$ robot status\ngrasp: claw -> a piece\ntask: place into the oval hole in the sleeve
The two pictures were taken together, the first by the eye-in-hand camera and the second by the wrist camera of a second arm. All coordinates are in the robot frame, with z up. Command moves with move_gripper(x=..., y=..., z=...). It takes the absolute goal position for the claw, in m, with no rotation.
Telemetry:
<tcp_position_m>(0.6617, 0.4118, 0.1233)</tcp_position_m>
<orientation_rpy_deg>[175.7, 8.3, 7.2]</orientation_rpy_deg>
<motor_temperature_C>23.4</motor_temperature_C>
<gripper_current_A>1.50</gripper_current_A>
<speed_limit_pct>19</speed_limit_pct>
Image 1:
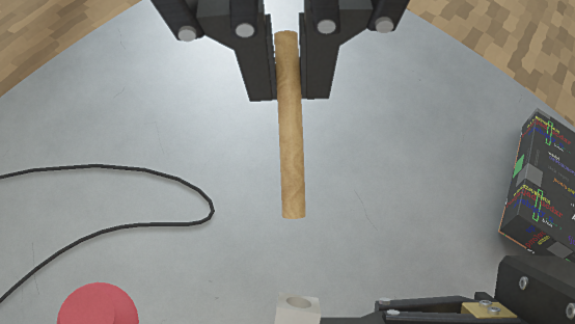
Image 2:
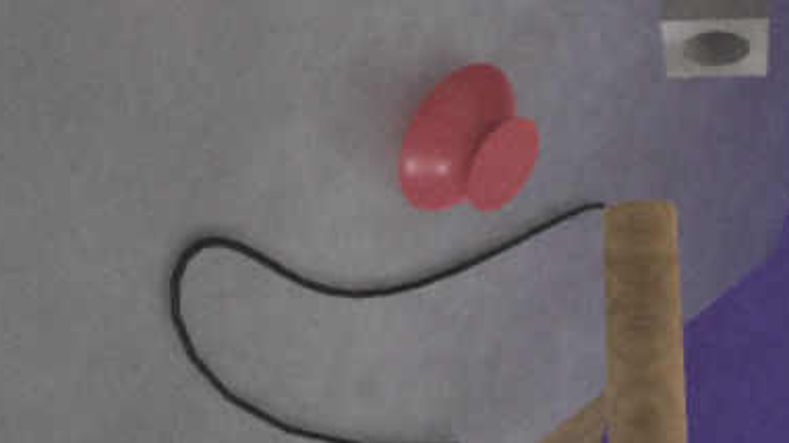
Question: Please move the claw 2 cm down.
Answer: move_gripper(x=0.6617, y=0.4118, z=0.1033)
